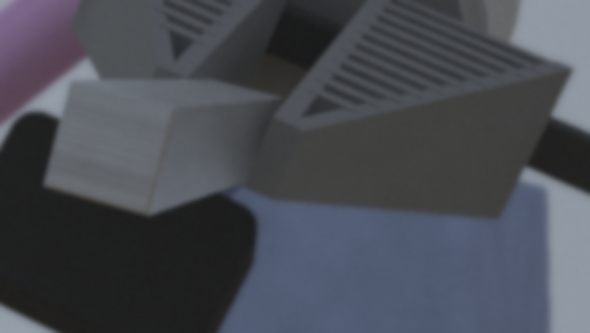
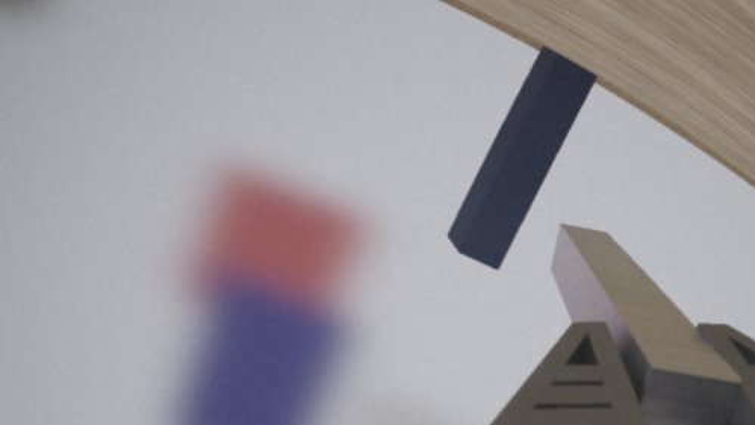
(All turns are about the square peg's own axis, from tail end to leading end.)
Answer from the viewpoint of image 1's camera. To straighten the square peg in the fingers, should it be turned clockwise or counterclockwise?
Clockwise
